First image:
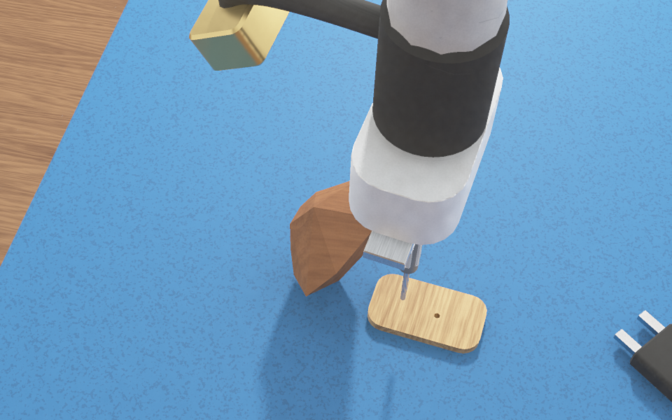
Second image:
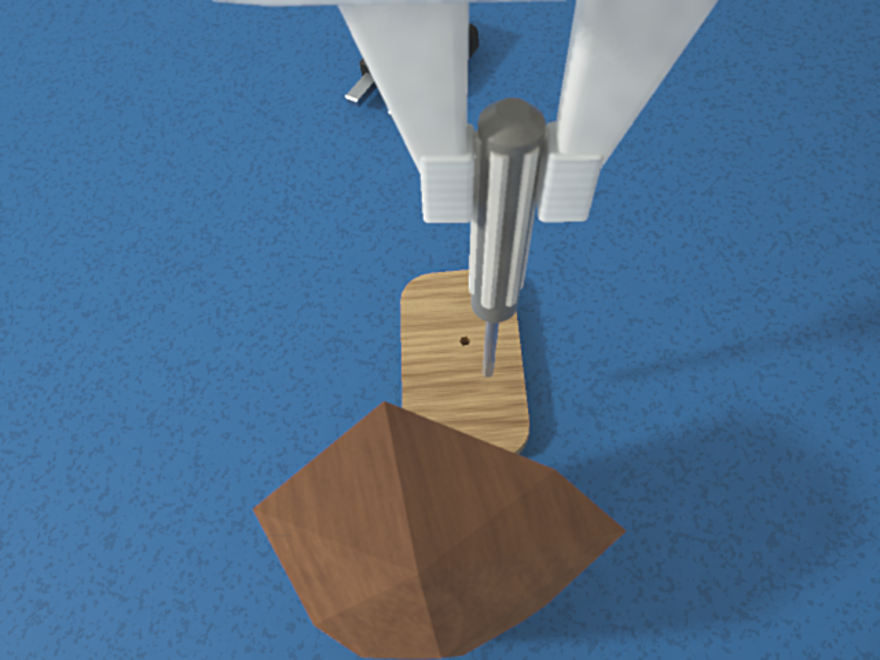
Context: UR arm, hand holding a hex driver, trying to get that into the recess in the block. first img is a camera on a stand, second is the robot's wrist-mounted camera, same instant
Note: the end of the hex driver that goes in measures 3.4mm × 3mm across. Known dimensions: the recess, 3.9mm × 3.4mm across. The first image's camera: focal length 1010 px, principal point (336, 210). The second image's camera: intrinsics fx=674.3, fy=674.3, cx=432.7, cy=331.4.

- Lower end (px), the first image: (402, 298)
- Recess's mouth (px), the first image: (437, 315)
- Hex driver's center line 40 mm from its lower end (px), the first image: (408, 264)
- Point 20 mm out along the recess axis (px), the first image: (441, 297)
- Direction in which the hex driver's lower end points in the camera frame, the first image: [-0.02, 0.55, 0.83]
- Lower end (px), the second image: (487, 373)
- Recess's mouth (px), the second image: (465, 340)
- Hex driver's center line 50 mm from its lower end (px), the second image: (496, 277)
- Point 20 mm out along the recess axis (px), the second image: (460, 310)
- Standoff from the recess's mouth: 18.6 mm
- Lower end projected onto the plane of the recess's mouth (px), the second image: (489, 398)
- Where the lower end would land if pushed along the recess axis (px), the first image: (400, 314)

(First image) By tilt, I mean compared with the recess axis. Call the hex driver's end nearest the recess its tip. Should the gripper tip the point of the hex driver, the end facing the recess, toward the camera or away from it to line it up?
Toward the camera

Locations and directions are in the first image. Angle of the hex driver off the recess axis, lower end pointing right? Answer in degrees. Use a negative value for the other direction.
0

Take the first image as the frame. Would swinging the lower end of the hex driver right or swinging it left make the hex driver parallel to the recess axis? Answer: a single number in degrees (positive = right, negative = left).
0

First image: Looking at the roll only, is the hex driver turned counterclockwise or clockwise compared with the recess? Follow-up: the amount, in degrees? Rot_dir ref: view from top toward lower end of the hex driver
Can't tell exactly from this view: somewhere between 10 degrees clockwise and 26 degrees counterclockwise. I'd look again from closer, or from another side.

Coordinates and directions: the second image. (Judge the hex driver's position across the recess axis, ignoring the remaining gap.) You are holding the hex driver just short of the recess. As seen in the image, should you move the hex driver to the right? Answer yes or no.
No

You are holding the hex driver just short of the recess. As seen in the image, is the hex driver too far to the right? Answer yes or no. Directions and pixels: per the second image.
Yes
